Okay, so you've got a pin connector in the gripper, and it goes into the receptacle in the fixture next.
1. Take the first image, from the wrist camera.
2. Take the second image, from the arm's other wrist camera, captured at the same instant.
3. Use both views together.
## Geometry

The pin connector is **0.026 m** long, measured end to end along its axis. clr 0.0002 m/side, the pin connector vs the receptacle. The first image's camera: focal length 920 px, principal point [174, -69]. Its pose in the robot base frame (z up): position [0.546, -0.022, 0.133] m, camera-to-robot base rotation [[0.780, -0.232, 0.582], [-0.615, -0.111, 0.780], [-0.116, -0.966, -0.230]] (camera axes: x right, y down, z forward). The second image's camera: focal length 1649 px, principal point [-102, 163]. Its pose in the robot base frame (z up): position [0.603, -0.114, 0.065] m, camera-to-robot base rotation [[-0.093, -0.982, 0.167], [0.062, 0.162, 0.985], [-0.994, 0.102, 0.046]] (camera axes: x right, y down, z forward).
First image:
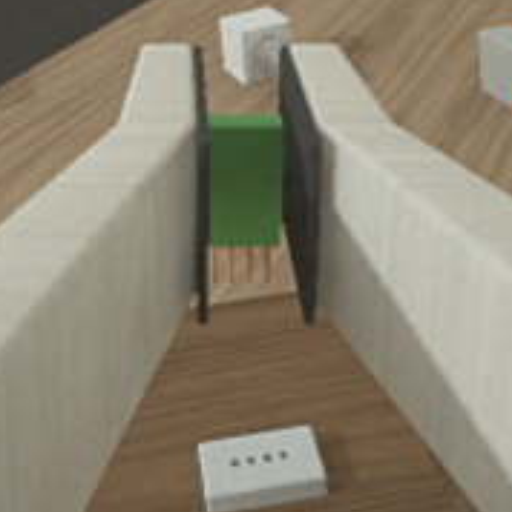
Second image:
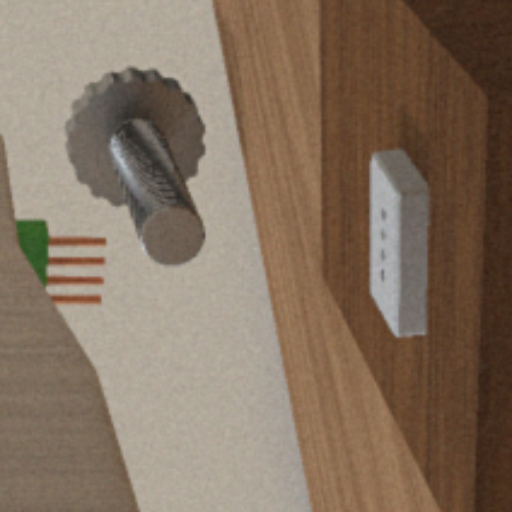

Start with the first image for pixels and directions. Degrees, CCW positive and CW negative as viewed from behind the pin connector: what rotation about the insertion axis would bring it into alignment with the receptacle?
5.0°

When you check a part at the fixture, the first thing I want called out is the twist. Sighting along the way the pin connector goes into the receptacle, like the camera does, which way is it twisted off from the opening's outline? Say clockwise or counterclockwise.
clockwise

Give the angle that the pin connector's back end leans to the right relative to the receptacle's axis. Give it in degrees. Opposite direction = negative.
6.7

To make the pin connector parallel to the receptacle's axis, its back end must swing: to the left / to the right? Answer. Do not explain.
Left

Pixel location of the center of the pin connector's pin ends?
[239, 281]

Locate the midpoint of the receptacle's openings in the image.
[260, 458]

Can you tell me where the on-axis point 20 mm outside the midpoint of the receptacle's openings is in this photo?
[247, 346]

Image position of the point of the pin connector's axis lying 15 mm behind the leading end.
[241, 188]

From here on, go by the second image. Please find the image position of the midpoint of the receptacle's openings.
[382, 244]

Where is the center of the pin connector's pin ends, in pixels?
[103, 271]

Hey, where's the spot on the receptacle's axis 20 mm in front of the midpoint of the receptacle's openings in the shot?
[201, 262]

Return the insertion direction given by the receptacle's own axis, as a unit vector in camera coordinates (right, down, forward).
[0.99, -0.10, -0.05]

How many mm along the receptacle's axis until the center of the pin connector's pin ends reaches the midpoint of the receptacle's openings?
30.9 mm

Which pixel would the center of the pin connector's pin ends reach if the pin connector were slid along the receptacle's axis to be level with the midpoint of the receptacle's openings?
[382, 243]

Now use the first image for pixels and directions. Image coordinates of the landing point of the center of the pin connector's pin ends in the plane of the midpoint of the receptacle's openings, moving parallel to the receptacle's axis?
[259, 457]
